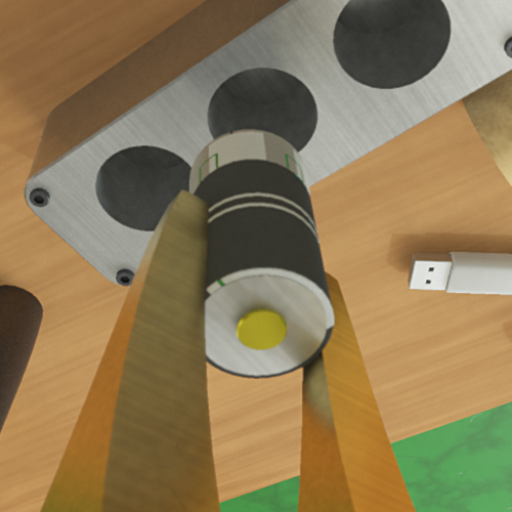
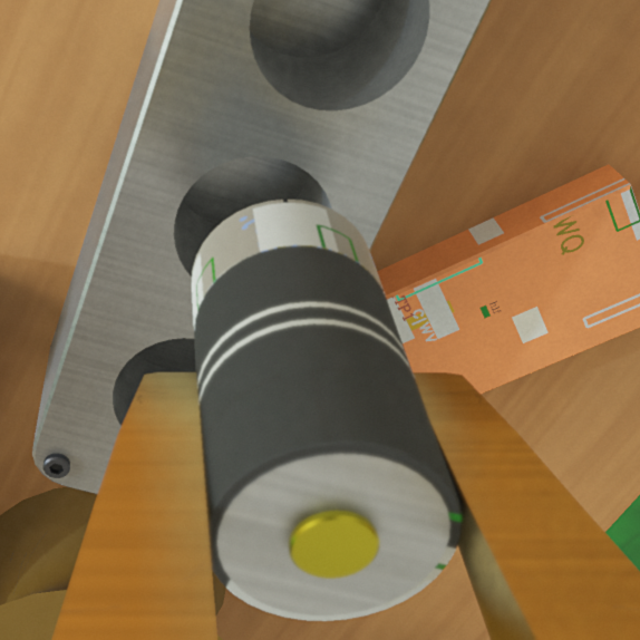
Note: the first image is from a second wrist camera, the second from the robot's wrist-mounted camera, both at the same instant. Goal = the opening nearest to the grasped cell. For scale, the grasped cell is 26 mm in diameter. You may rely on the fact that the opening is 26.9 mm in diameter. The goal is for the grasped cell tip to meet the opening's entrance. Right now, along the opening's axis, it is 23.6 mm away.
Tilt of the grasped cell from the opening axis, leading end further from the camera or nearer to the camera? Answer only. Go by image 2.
Nearer

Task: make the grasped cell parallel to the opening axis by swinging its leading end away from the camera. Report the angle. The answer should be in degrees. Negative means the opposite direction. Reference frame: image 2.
+3

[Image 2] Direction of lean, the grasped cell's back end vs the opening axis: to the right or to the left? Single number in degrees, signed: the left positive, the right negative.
+1

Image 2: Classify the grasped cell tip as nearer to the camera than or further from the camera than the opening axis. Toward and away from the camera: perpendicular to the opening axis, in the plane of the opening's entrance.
Nearer

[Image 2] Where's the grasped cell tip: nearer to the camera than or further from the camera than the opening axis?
Nearer
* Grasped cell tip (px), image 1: (248, 180)
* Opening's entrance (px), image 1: (262, 117)
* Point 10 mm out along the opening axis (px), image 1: (263, 139)
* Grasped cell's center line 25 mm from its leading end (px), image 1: (254, 245)
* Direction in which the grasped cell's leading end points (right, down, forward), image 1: [-0.06, -0.59, 0.80]
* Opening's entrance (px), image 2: (253, 231)
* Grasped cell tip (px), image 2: (281, 278)
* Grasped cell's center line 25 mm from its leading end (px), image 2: (302, 386)
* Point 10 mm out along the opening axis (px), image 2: (259, 259)
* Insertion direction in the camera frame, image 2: [0.00, -0.50, 0.87]
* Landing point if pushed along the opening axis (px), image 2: (265, 210)
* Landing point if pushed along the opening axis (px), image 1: (247, 125)

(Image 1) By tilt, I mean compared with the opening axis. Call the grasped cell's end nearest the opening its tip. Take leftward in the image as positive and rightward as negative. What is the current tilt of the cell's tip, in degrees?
2°
